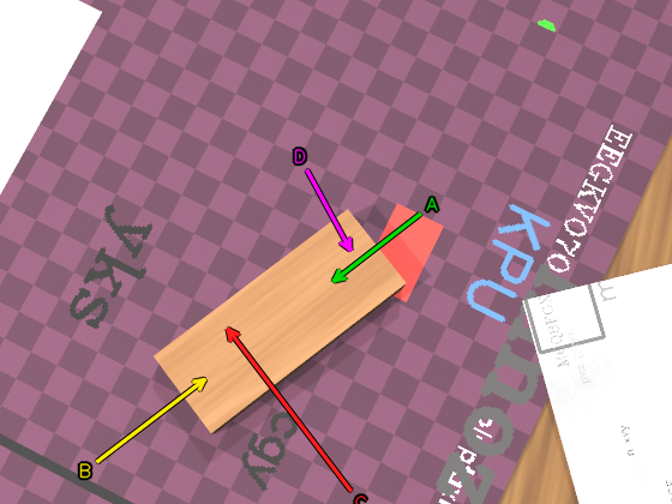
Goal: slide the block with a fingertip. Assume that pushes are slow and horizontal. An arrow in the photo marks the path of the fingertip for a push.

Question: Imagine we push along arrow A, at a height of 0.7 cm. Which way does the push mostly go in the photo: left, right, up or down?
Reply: left

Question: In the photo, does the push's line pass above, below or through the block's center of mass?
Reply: Through it

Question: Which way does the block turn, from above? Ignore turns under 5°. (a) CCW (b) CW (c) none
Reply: c
